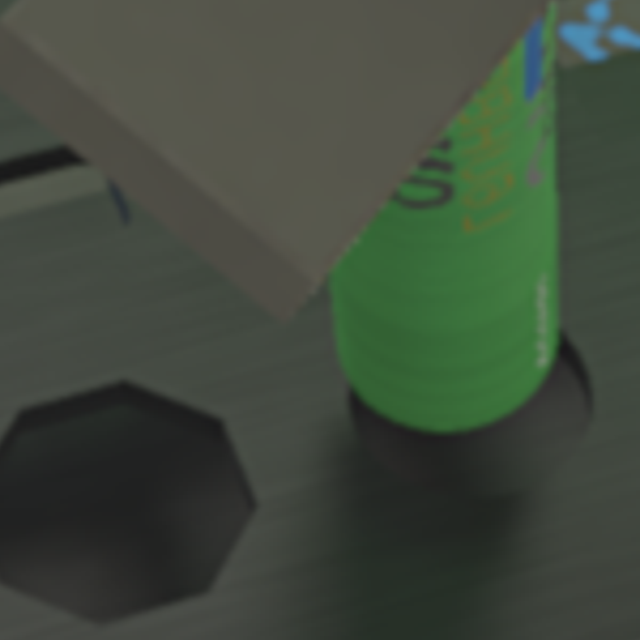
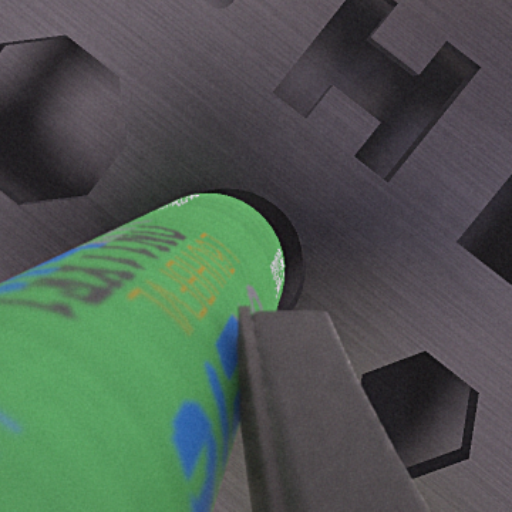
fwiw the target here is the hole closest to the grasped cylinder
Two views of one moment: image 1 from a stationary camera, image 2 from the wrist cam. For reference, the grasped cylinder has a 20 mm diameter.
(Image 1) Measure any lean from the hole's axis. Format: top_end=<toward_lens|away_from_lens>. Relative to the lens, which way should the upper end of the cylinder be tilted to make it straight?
top_end=away_from_lens
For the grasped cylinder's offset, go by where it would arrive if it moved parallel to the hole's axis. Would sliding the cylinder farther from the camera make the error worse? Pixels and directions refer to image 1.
No
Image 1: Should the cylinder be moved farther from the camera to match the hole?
Yes
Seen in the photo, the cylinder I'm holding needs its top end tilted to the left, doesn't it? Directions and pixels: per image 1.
No
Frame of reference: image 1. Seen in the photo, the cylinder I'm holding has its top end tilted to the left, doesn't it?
Yes
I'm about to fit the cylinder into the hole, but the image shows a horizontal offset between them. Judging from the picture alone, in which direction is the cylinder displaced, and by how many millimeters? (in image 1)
Left, 2.7 mm.
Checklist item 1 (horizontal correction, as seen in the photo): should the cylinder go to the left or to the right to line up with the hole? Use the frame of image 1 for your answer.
Right
